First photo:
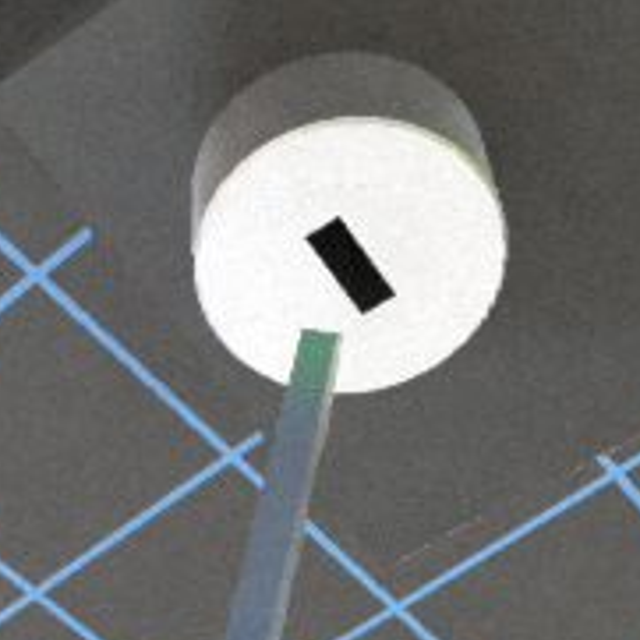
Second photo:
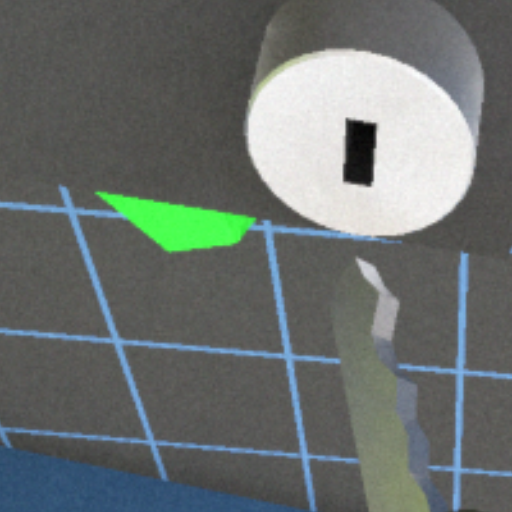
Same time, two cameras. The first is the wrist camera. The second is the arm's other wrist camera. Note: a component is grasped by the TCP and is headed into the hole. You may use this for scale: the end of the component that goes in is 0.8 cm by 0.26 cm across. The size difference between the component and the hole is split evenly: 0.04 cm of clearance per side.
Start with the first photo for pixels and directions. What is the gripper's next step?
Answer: Swing the component's rear end 14 deg to the right and 8 deg nearer to the camera, pivoting on its tip. Turn it 35 deg anticlockwise, as seen from its rear end. Move the component 2.8 mm to the right and 2.1 mm further from the camera. Then guide it straight in.
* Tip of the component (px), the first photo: (324, 343)
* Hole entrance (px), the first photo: (350, 266)
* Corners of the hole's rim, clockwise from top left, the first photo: (302, 236), (339, 214), (397, 295), (361, 315)
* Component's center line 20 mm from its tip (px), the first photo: (274, 555)
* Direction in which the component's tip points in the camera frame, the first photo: [0.20, -0.79, 0.58]
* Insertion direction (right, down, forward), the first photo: [-0.02, -0.68, 0.73]
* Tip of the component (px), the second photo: (358, 269)
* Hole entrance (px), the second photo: (359, 153)
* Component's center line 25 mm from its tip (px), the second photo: (400, 469)
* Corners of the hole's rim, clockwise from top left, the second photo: (345, 117), (377, 123), (372, 187), (342, 182)
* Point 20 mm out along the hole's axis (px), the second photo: (334, 298)
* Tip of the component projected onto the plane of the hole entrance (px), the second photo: (373, 178)
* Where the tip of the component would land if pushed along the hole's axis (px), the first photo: (312, 249)

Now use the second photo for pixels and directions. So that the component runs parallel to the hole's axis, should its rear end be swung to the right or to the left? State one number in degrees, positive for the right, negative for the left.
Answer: -16

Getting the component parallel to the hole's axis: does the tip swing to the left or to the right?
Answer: Right
